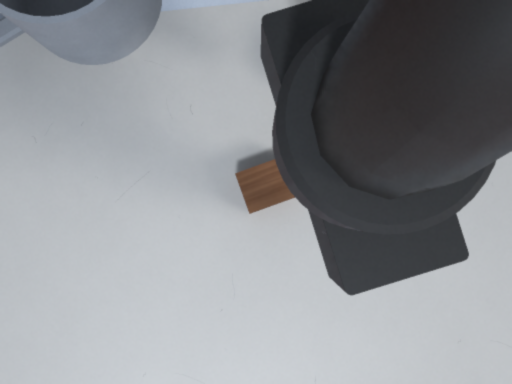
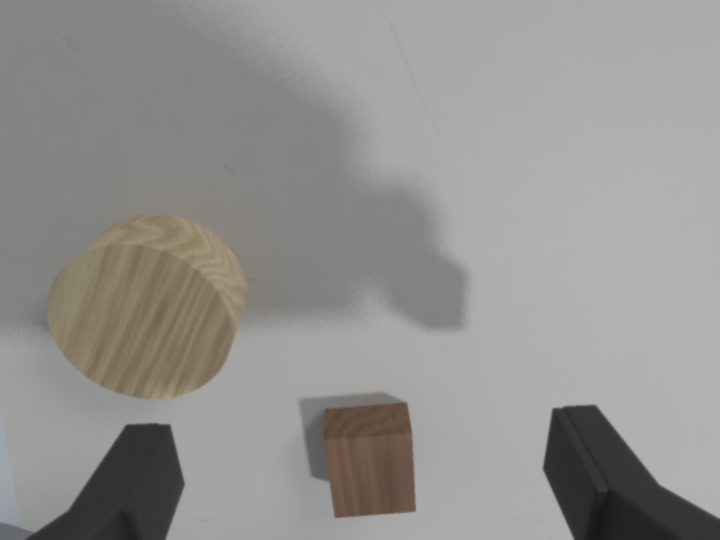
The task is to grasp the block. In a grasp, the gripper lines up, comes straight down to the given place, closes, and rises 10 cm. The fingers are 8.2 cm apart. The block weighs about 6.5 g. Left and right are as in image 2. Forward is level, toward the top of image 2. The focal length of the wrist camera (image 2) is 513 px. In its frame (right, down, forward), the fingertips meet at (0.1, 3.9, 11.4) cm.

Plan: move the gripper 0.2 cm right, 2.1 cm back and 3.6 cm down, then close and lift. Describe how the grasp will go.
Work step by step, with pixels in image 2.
Open fingertips: (229, 416) and (499, 405)
Their height above the table: 0.3 cm
Way in: clear.
The fingers overlap it by 1.1 cm from their tips.
Width at the pads: 2.5 cm
Once gripped, the pads press on it head-on.
Weight: about 6.5 g
Center of mass: (370, 460), 1.3 cm horizontally from the middle of where it's gripped
The pads can hold that.
Answer: It's held firmly, and lifts cleanly.

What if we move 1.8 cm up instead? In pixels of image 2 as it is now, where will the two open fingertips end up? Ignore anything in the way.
(150, 525) and (579, 507)

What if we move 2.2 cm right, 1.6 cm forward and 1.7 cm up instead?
(259, 454) and (712, 435)

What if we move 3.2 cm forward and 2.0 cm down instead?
(183, 285) and (537, 271)

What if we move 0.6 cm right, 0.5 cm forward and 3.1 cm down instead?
(233, 355) and (532, 343)

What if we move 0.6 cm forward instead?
(174, 434) and (550, 418)
